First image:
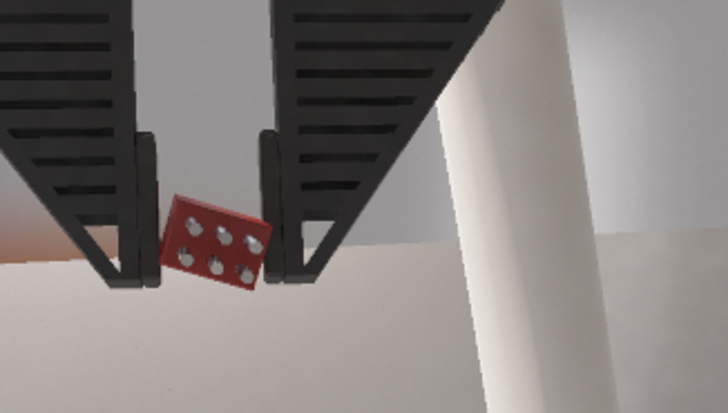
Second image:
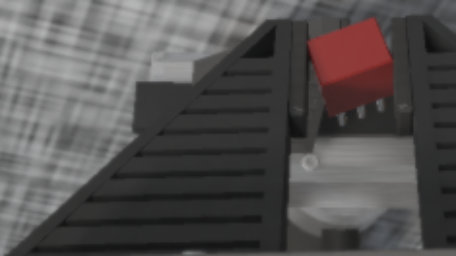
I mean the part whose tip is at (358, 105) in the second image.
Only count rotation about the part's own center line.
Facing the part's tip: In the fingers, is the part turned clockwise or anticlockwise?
clockwise
